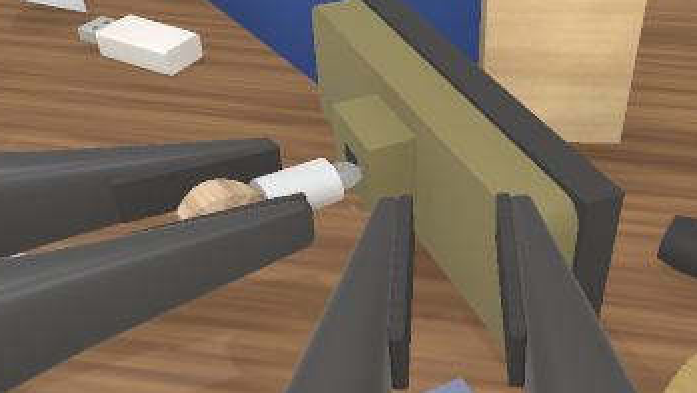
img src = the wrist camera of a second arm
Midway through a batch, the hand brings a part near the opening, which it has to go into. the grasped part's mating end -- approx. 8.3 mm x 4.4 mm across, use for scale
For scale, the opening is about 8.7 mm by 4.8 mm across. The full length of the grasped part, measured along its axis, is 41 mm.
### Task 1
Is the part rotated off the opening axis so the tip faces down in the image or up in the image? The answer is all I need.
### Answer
Up
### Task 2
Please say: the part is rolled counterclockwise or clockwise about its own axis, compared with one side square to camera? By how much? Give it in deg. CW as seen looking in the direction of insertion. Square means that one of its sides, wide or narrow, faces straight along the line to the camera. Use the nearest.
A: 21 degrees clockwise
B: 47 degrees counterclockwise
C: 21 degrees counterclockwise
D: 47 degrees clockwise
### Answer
A
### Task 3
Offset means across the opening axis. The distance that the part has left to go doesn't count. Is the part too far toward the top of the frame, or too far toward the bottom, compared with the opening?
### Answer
Too far toward the bottom
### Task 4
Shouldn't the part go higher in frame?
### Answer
Yes
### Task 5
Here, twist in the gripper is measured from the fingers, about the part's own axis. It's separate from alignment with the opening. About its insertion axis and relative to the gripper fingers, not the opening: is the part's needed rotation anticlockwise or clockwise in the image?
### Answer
clockwise
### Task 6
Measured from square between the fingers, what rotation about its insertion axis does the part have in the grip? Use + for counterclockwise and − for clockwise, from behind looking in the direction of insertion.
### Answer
17°
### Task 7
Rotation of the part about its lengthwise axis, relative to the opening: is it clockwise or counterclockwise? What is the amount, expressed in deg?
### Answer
17 degrees counterclockwise
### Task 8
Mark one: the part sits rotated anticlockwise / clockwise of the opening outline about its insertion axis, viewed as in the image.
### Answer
anticlockwise
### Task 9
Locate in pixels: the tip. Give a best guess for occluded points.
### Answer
(356, 170)
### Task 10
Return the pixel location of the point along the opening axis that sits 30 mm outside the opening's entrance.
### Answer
(227, 193)
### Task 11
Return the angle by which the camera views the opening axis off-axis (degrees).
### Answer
73
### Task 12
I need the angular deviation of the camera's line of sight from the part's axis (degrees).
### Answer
70
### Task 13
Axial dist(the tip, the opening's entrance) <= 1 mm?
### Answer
Yes
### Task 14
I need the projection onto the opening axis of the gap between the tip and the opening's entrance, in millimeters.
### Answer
0.4
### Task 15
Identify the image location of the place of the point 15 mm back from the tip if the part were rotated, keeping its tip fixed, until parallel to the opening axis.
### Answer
(295, 187)
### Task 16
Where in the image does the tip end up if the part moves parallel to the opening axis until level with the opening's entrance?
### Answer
(358, 169)
